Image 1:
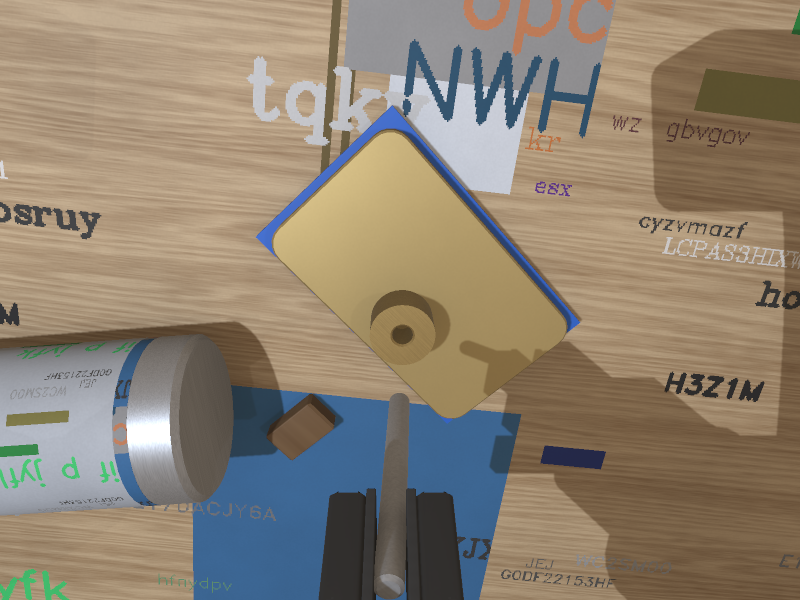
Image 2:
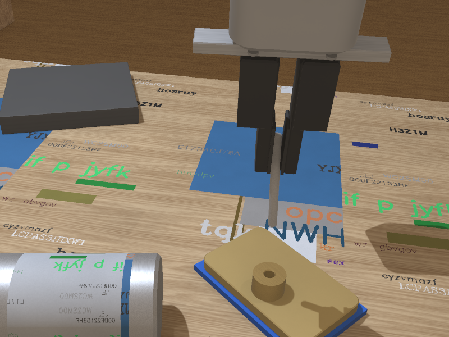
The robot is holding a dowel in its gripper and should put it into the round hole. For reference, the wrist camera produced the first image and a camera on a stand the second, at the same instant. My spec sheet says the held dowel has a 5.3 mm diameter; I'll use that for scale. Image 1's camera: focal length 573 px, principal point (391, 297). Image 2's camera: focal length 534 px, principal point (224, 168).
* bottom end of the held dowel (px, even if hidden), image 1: (399, 400)
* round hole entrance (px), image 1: (402, 335)
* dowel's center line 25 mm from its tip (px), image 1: (396, 456)
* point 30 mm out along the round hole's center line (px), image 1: (404, 380)
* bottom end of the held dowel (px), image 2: (272, 225)
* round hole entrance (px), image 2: (269, 273)
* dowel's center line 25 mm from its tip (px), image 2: (274, 190)
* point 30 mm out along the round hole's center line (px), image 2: (273, 237)
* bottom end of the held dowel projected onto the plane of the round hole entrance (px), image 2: (267, 273)
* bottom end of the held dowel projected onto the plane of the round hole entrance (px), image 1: (397, 336)
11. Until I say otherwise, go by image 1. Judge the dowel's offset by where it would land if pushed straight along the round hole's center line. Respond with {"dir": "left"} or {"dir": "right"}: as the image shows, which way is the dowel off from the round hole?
{"dir": "left"}
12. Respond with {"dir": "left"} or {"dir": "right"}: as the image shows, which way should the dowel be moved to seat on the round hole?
{"dir": "right"}
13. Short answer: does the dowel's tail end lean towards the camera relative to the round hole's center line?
yes
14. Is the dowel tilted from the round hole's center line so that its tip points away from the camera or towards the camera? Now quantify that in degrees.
2° away
